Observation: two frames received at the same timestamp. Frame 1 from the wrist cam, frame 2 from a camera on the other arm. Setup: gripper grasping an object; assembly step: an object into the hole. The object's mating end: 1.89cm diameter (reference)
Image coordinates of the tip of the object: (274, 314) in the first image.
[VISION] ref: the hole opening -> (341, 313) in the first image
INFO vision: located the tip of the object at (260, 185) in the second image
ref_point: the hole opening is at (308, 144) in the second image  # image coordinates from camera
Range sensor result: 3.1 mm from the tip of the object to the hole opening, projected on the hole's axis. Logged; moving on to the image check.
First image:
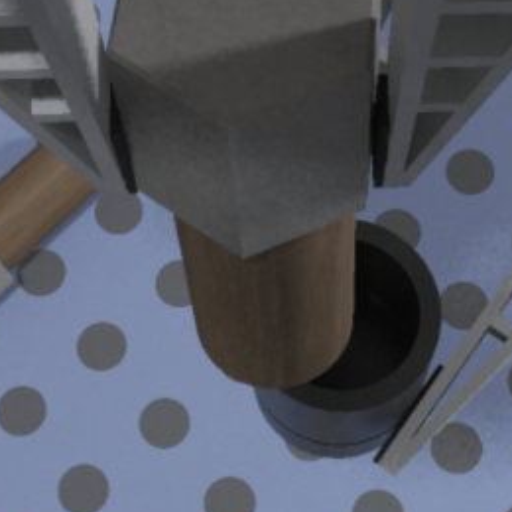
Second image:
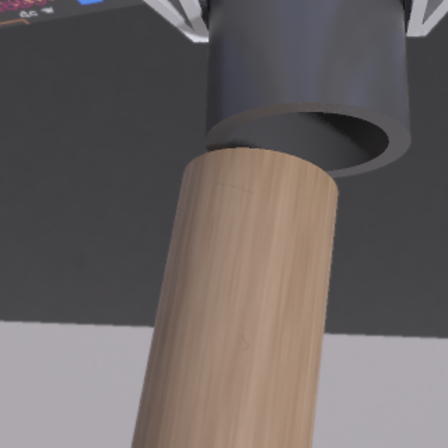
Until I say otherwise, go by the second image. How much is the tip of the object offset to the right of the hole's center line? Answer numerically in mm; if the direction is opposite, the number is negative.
-5.7
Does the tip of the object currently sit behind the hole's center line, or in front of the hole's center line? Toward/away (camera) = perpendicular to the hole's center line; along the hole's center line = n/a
Behind
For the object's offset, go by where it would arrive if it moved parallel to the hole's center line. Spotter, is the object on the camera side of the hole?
No
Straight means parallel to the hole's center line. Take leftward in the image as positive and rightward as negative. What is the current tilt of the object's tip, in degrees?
-7°
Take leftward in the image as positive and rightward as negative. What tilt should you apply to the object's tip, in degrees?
7°
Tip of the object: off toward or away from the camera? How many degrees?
Away, 7°
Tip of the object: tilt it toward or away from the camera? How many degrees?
Toward, 7°
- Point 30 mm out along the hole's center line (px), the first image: (347, 240)
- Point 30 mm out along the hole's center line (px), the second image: (310, 409)
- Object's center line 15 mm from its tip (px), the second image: (243, 304)
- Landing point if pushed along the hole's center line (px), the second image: (261, 162)
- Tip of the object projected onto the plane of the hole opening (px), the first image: (274, 321)
